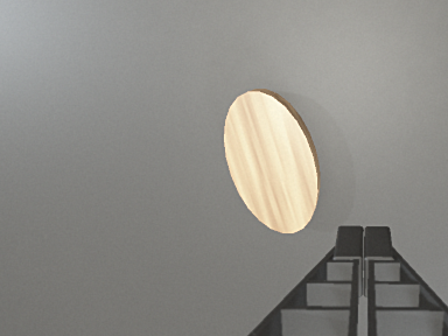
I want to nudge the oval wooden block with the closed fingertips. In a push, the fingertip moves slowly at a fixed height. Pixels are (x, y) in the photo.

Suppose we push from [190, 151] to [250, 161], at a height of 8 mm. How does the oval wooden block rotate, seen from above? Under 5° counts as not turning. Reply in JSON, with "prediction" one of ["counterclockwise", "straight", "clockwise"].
{"prediction": "straight"}
